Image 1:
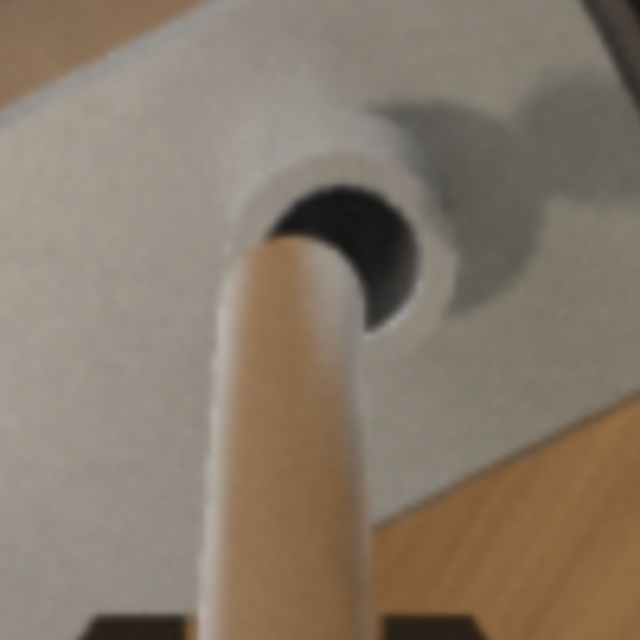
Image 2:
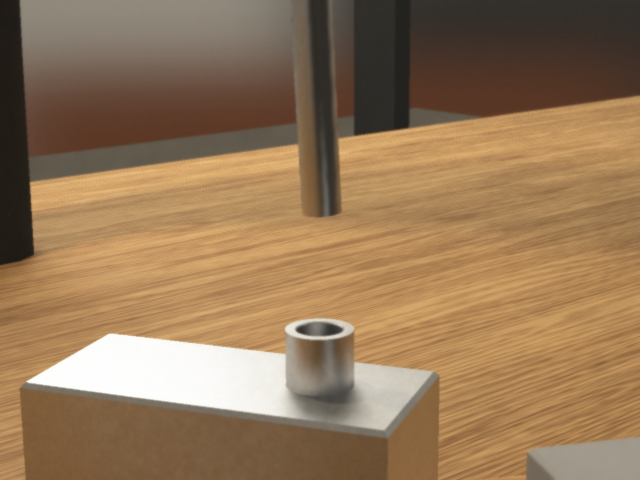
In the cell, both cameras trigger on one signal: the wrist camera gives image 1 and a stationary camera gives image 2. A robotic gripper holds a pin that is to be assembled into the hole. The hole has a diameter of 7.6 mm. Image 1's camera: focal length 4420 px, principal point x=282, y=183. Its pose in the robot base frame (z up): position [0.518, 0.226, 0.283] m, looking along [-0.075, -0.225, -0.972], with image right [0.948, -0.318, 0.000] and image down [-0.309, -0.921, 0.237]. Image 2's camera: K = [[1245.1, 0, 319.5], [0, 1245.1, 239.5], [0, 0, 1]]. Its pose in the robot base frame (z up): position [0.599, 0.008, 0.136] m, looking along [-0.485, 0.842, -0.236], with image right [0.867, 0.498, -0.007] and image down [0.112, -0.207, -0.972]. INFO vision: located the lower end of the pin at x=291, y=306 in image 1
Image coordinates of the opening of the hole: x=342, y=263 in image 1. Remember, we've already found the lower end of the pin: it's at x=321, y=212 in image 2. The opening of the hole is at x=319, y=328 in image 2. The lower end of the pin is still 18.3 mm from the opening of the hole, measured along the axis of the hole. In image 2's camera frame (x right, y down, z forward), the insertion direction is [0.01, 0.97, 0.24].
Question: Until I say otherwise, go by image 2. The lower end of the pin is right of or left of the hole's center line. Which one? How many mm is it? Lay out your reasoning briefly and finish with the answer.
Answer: Leading end at x=321, y=212, hole at x=319, y=328
Gap along the axis ≈ 18.3 mm
Pushed straight in, it lands at x=322, y=321
Its miss has a component of 3.0 px right
Scale that way ≈ 6.17 px/mm
Offset = 3.0 / 6.17 = 0.5 mm
Final answer: right, 0.5 mm

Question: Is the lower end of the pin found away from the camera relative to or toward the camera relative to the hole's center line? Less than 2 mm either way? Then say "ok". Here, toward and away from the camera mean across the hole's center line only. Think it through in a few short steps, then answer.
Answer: Image 2: leading end at x=321, y=212, hole at x=319, y=328
Image 1: leading end at x=291, y=306, hole at x=342, y=263
Let g be the gap along the axis, d the offset away from image 2's camera, and s the offset to the right in image 2
s ≈ 0.5 mm
In image 2 it looks 18.6 mm out along the axis: 0.95 g + 0.3 d = 18.6
In image 1 it looks 1.8 mm out along the axis: 0.25 g - 0.68 d - 0.69 s = 1.8
Solving: g = 18.4 mm, d = 3.6 mm
Final answer: away

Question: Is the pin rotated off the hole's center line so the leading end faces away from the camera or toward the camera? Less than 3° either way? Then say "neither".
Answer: neither

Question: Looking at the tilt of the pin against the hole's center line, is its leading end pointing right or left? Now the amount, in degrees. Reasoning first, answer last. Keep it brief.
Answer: Leading end at x=321, y=212
30 mm back along its center line: x=312, y=23
If it were straight, that would be at x=320, y=22
The difference has a component of 8.7 px left
At about 6.49 px/mm, that's 8.7 / 6.49 = 1.3 mm
Its rear end leans asin(1.3 / 30) = 2° that way, so its leading end points right
Final answer: right, 2°
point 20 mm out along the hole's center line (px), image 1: x=348, y=378
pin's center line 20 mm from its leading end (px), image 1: x=289, y=463
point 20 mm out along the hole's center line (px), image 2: x=318, y=207
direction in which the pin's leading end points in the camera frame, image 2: [0.05, 0.96, 0.27]
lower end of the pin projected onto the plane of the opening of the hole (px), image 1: x=290, y=206

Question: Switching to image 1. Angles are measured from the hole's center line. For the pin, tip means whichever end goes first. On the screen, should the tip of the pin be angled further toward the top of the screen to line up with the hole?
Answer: No

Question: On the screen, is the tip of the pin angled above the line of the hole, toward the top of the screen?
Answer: Yes
